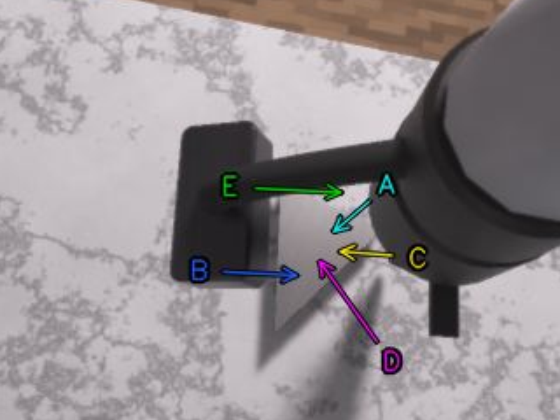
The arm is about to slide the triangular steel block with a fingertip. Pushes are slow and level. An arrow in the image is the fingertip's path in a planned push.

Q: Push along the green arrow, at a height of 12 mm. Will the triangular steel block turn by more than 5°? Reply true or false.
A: true

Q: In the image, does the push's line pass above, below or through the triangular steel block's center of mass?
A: Above it
